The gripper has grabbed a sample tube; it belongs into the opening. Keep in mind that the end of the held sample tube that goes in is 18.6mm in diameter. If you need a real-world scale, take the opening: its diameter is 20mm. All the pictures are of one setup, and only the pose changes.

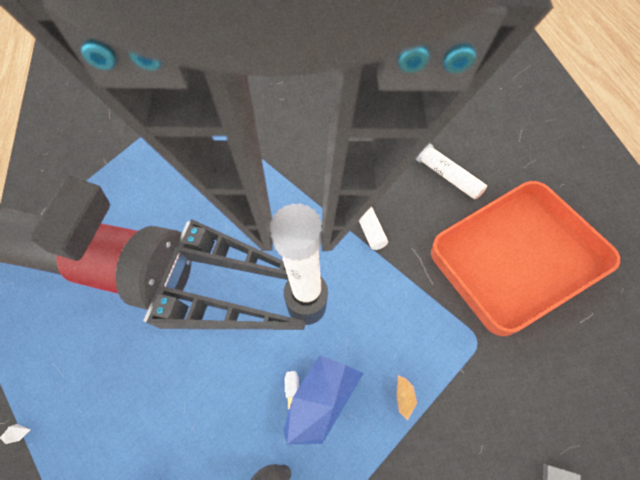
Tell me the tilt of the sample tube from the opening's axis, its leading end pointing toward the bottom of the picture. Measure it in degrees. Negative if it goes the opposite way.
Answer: 2
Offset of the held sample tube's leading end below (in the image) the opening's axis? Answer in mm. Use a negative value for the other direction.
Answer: 5.3
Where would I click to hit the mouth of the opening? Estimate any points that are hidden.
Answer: (305, 292)
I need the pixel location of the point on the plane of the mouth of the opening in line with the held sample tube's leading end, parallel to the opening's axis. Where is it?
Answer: (307, 299)

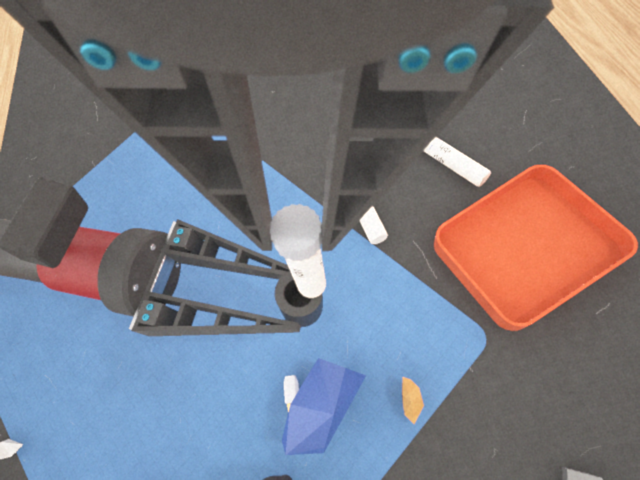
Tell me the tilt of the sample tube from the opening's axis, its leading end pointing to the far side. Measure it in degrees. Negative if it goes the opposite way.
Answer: -1
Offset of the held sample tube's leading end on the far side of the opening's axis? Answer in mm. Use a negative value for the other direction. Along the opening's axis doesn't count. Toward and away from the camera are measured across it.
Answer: 1.2
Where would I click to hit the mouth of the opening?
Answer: (298, 292)
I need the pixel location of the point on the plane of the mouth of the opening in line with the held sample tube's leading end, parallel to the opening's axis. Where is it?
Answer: (312, 288)

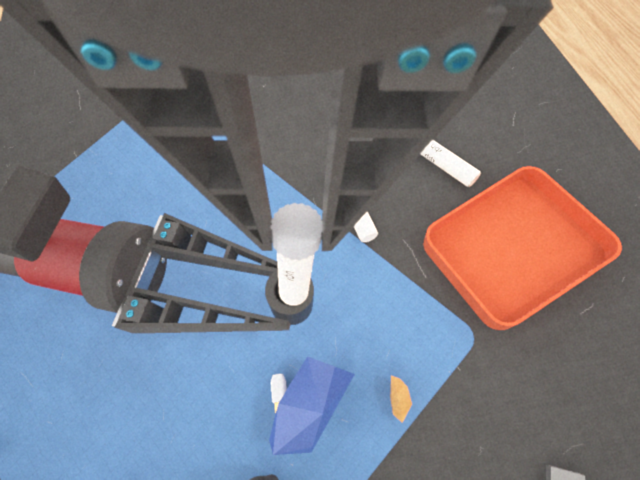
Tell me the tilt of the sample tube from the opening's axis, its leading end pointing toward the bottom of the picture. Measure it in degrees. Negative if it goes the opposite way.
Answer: 5
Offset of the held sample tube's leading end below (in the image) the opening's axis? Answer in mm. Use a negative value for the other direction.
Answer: 2.7
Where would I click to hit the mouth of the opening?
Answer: (289, 289)
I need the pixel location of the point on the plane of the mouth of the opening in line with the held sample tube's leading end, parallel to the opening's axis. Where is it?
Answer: (294, 293)

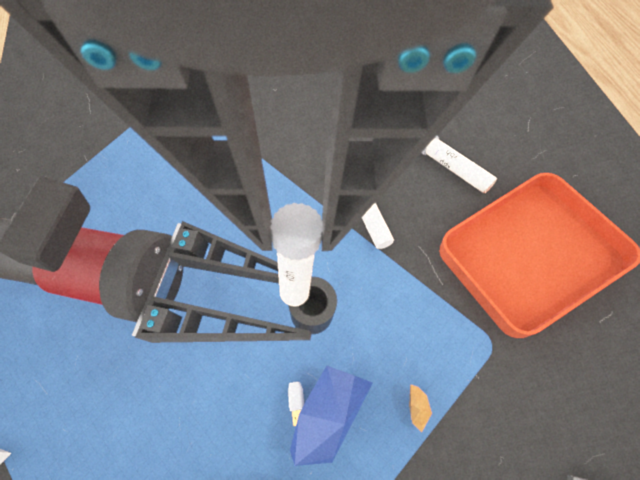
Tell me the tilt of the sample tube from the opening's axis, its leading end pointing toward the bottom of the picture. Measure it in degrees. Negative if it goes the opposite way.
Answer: 5
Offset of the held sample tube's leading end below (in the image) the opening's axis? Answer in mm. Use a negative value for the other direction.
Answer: -3.6
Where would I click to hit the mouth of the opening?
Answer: (312, 300)
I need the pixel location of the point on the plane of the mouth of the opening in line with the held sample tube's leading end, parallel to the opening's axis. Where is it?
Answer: (294, 294)

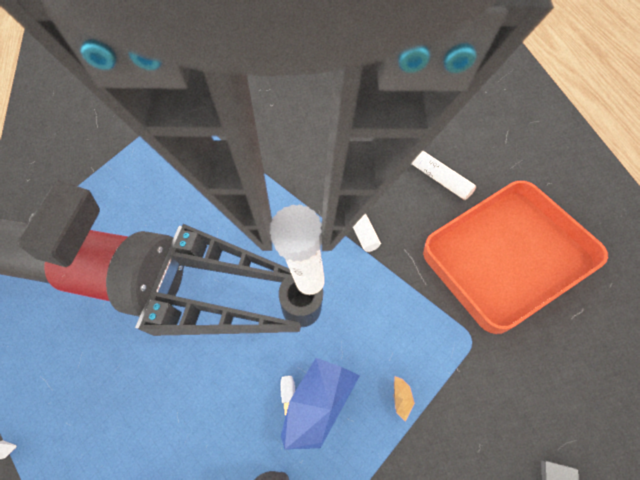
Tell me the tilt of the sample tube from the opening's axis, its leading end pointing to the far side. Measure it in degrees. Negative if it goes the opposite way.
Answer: 3
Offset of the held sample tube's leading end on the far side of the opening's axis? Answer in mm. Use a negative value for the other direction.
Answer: 0.2
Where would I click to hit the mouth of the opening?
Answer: (300, 293)
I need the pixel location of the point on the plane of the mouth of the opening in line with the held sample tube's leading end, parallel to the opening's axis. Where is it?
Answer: (309, 292)

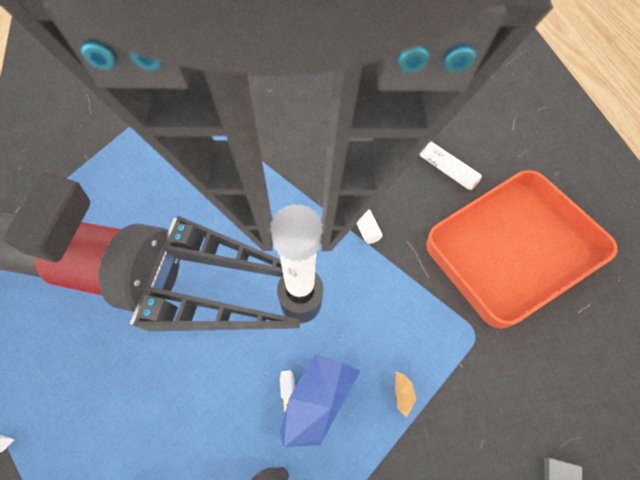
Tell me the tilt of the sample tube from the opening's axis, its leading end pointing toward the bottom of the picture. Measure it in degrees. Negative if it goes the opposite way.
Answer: 0
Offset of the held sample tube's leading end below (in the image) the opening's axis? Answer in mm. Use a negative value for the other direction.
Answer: 0.0
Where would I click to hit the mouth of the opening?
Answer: (300, 289)
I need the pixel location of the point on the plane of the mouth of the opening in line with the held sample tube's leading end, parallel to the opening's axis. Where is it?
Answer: (300, 289)

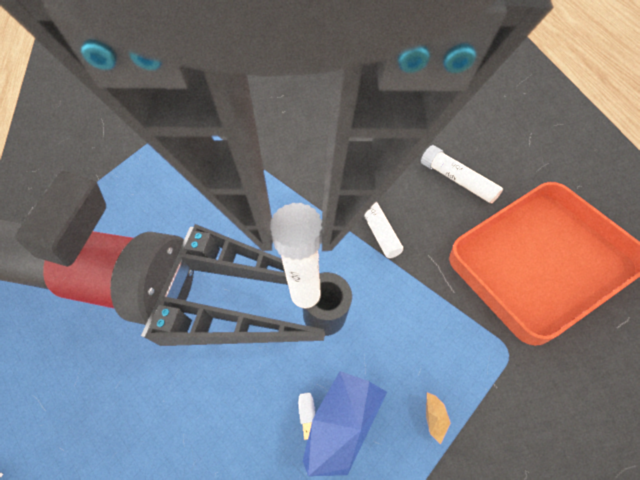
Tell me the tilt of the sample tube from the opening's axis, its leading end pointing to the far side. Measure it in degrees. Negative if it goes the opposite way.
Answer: 0
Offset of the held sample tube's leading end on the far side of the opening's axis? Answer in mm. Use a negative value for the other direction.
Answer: -1.3
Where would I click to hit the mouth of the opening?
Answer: (327, 295)
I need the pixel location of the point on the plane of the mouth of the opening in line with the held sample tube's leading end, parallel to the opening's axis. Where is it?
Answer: (305, 295)

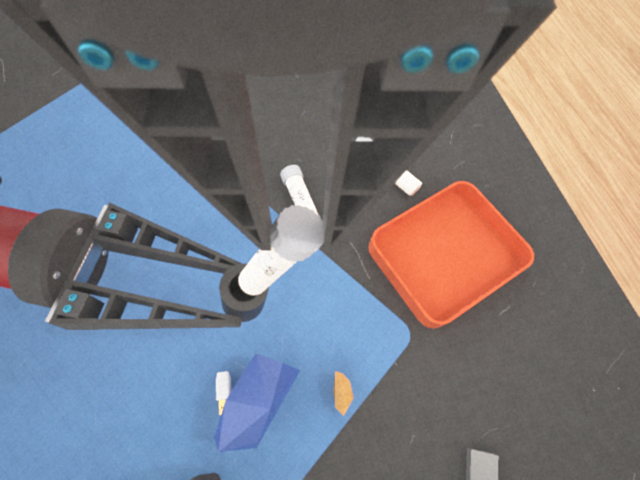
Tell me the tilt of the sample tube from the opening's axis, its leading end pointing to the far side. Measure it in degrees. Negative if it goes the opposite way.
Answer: -1
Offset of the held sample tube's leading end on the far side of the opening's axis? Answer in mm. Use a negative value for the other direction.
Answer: 0.7
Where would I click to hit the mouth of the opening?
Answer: (244, 286)
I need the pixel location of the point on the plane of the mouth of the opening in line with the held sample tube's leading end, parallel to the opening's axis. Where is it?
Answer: (252, 286)
